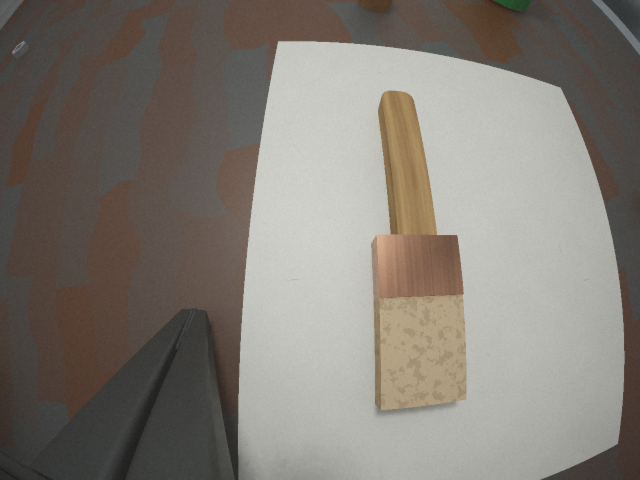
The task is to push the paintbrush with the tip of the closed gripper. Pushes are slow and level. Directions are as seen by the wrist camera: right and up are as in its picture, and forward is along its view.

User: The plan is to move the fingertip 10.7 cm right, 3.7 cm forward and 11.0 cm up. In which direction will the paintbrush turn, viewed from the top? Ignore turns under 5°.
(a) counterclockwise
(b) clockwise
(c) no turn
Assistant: b

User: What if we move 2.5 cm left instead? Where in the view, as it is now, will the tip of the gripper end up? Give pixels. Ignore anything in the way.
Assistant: [147, 312]
